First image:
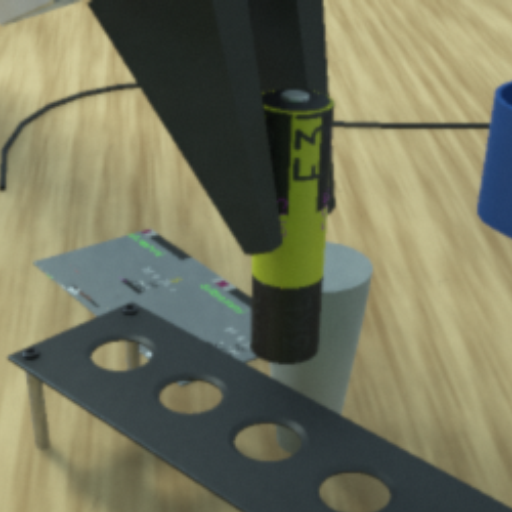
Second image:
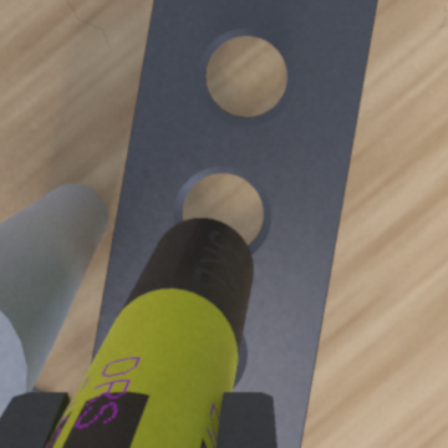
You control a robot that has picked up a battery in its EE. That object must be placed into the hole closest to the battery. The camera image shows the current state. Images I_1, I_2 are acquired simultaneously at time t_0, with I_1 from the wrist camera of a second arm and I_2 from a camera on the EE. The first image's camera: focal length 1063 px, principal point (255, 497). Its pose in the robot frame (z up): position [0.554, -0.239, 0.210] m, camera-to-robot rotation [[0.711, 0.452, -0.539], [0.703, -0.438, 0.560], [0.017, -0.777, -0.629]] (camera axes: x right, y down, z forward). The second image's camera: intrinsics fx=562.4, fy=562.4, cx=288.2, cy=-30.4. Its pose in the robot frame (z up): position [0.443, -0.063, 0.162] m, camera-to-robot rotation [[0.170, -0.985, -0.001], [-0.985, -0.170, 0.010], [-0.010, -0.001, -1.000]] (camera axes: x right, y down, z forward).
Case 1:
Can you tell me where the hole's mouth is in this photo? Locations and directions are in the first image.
(268, 438)
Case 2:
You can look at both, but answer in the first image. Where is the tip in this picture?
(284, 348)
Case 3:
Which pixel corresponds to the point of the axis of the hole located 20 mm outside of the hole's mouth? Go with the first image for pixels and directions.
(269, 380)
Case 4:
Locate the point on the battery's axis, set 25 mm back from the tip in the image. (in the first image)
(288, 261)
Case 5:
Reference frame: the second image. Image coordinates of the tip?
(203, 267)
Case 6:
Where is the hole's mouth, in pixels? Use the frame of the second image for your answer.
(222, 215)
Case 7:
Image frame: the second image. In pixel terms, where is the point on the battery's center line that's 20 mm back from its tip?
(175, 343)
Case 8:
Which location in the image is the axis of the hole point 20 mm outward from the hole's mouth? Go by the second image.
(209, 259)
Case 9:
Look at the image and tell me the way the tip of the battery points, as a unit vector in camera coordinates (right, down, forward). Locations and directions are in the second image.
[0.04, -0.02, 1.00]
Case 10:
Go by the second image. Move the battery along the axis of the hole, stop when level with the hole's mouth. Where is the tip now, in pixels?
(225, 195)
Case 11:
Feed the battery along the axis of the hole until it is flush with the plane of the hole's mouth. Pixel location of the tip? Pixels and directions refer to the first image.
(280, 445)
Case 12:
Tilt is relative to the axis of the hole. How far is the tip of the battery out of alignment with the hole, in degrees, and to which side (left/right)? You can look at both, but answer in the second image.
1.5 degrees, right
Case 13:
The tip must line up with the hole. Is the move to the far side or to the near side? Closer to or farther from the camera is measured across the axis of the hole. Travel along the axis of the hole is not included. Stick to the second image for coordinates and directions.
far side
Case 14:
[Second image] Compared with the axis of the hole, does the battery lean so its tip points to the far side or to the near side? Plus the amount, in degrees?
1.5 degrees to the near side
